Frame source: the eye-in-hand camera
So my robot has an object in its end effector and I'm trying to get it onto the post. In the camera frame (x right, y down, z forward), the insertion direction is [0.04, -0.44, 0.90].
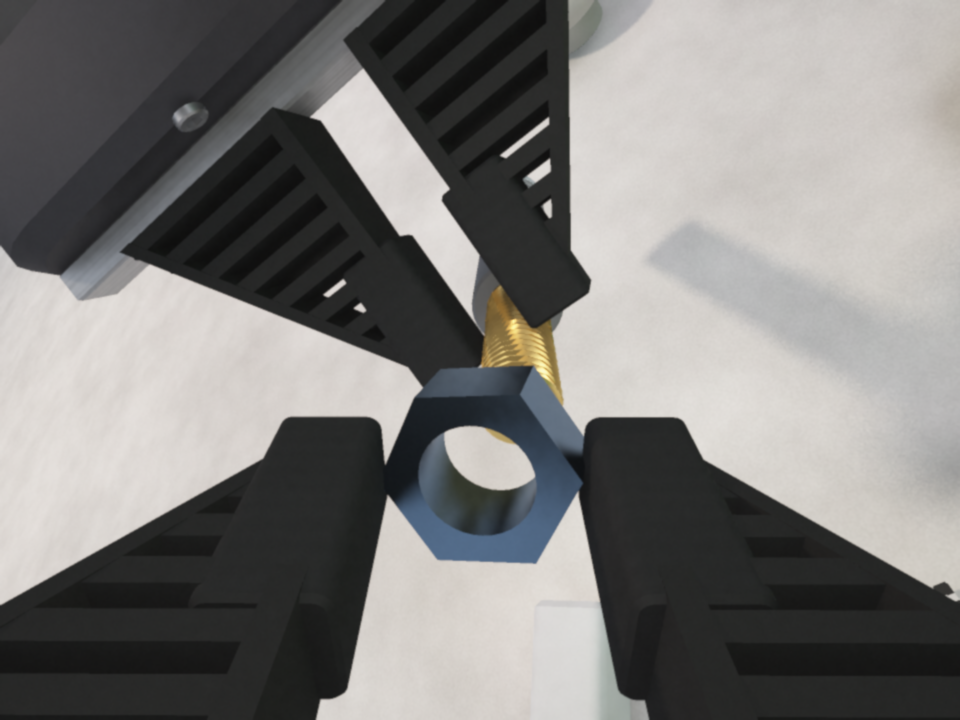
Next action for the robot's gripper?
Swing the object's tail end 10° to the right and 9° away from the viewer, pivoting on its leading end. Shift the object 3.1 mm to the right and 1.1 mm away from the viewer. Then guide it straight on.
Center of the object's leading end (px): [495, 442]
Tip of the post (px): [520, 410]
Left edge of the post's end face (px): [477, 410]
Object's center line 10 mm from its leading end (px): [476, 481]
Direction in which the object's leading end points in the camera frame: [0.22, -0.29, 0.93]
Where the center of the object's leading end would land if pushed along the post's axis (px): [496, 403]
